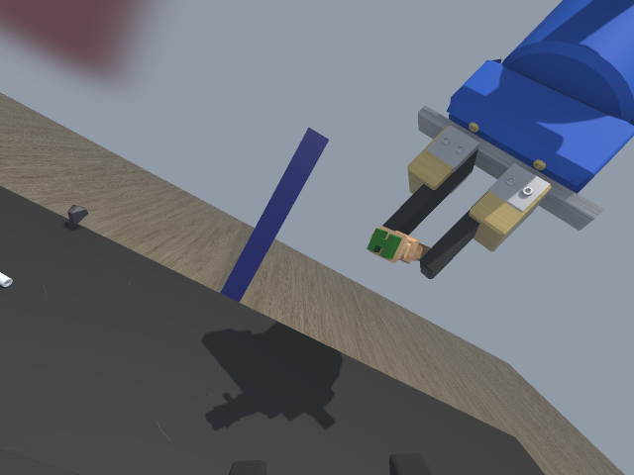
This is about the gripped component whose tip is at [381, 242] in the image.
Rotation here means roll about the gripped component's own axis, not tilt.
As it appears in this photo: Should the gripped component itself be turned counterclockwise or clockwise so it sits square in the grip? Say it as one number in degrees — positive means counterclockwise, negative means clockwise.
-15

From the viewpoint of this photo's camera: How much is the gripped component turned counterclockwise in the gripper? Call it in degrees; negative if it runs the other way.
15

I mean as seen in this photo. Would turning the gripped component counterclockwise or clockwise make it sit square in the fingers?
clockwise

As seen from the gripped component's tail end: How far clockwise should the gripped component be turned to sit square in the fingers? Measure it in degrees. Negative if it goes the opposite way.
-15
